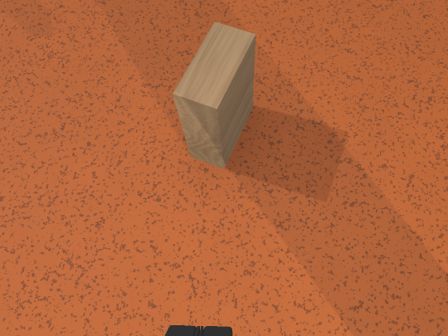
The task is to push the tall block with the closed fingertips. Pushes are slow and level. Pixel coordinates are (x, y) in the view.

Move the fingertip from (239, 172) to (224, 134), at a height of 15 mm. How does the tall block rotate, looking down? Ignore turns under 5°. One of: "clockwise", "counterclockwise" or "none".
clockwise
